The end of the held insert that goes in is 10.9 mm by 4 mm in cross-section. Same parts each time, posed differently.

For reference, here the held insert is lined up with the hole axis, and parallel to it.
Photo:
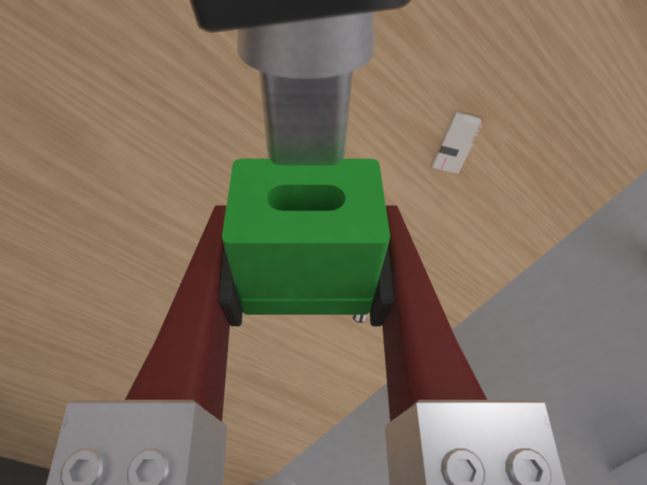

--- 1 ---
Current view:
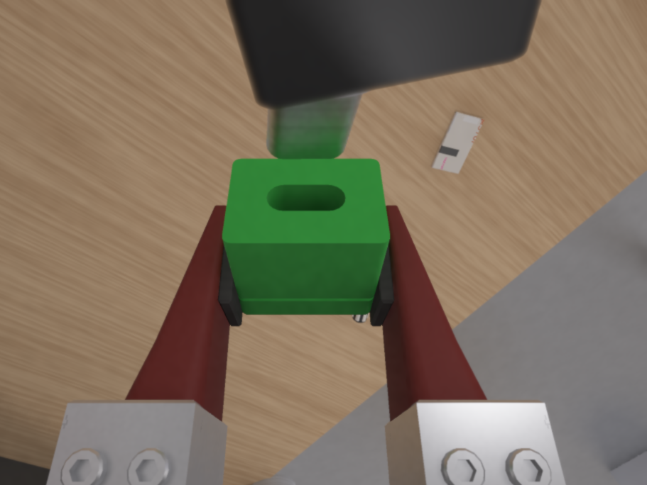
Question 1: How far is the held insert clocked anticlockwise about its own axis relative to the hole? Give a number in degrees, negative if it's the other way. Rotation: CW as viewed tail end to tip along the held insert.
6
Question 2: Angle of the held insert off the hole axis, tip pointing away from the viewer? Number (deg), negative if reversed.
12

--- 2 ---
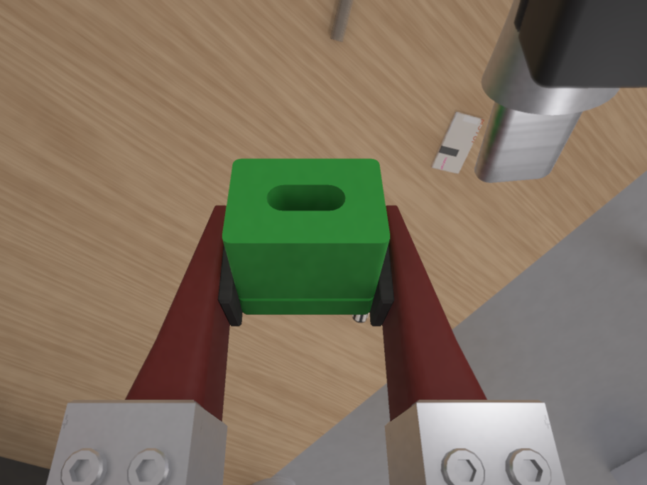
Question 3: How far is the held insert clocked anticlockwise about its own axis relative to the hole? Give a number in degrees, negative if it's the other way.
0
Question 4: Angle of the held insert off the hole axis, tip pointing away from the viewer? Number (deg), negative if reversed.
6

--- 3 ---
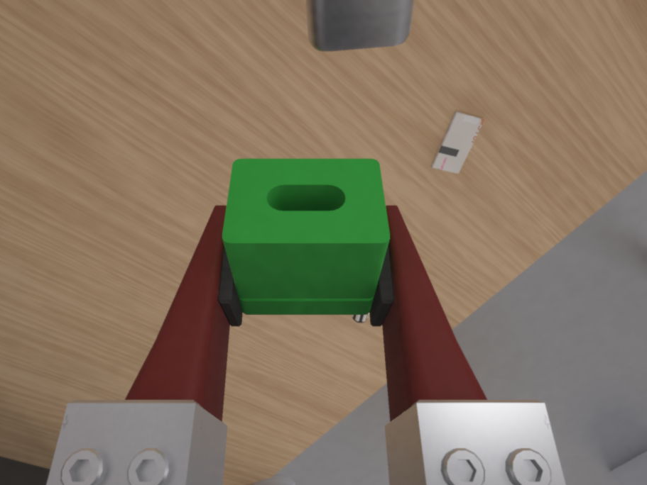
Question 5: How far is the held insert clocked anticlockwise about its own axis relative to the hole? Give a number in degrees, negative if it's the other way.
1
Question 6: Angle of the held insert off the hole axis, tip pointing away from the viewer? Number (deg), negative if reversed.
0

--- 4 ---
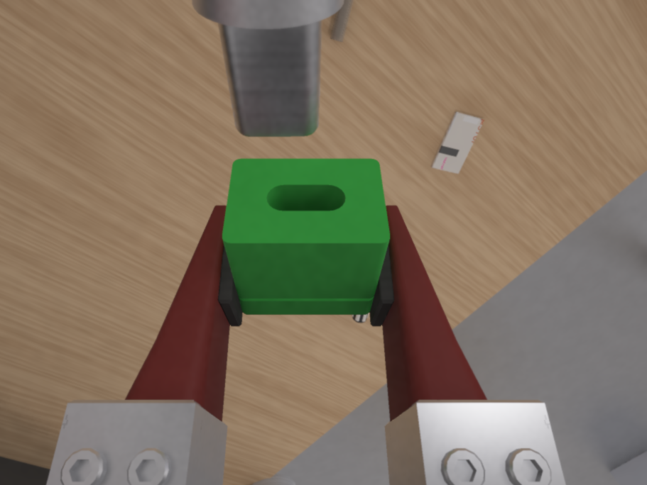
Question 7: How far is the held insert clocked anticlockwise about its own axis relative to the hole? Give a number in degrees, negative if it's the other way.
1
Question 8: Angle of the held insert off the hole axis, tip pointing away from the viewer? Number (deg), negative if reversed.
0

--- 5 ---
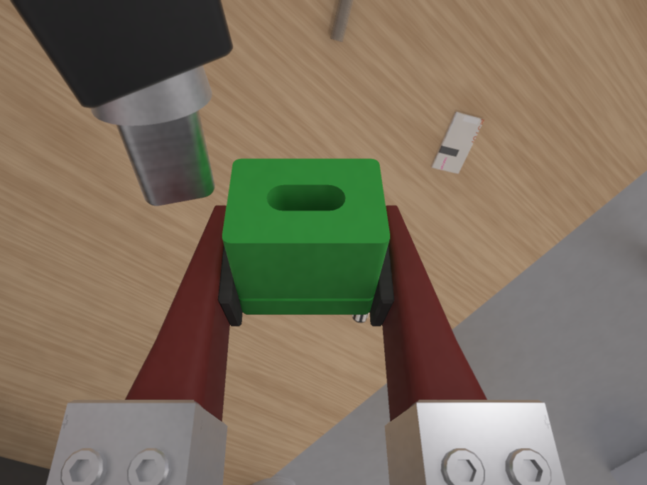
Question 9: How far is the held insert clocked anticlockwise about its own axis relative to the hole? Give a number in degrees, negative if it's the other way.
16
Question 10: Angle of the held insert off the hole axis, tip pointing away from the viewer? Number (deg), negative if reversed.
-7

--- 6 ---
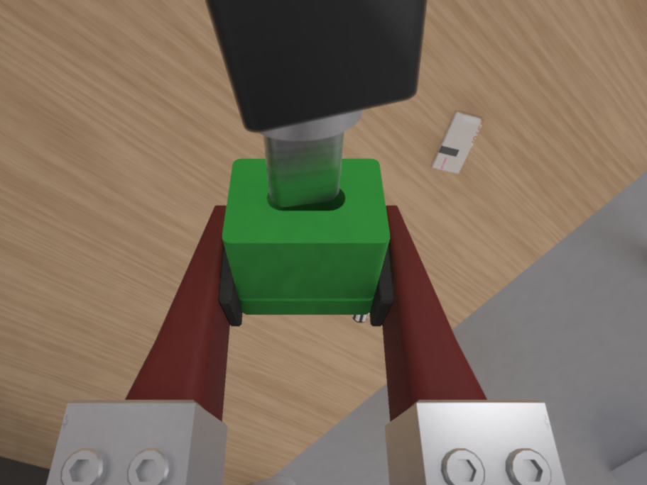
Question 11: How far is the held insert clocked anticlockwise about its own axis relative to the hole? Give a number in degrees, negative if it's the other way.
10
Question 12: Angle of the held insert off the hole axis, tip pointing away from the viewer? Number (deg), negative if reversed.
0

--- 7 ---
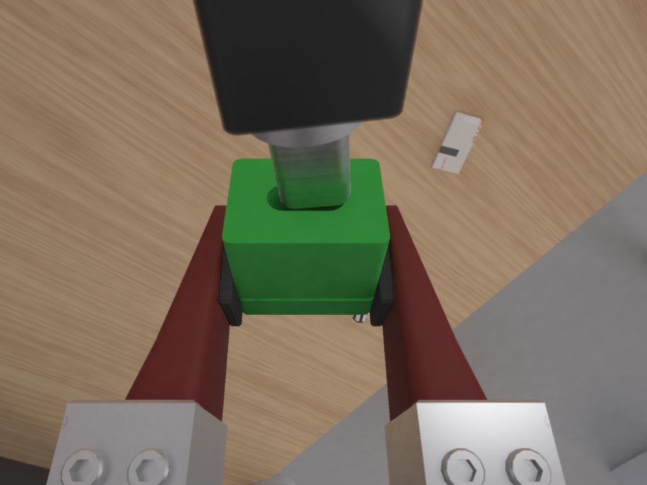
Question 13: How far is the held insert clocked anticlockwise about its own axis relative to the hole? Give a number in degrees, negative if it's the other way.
2
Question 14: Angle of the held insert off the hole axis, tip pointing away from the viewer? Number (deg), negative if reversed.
1
